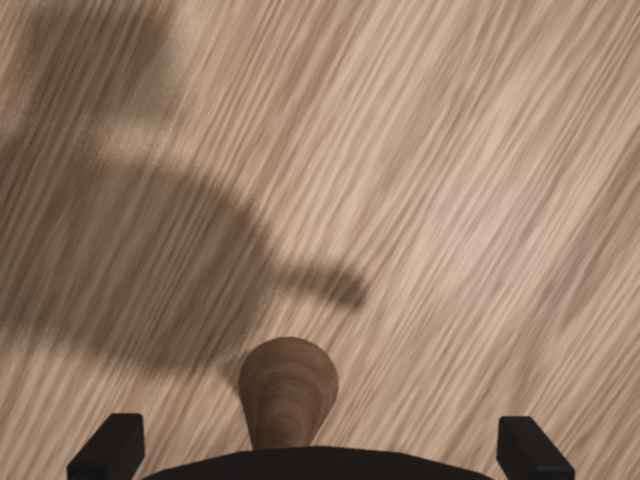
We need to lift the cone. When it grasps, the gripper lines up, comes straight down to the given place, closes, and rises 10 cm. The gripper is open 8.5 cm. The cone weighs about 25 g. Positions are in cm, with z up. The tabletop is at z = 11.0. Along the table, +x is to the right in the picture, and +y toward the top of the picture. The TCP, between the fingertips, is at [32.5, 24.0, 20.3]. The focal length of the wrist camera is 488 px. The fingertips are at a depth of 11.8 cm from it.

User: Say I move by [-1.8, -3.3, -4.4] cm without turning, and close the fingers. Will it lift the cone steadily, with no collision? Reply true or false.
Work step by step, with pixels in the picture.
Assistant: Open fingertips: [145, 452] and [394, 454]
Their height above the table: 4.9 cm
Way in: clear.
The fingers overlap it by 2.3 cm from their tips.
Width at the pads: 1.7 cm
Once gripped, the pads press on it about 15° from head-on.
Weight: about 25 g
Center of mass: [285, 407], 0.2 cm horizontally from the middle of where it's gripped
The pads can hold that.
Answer: true

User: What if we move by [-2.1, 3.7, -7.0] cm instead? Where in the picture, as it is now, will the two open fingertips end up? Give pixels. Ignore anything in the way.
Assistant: [150, 241] and [379, 242]

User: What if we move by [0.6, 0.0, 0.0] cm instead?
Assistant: [171, 435] and [523, 438]
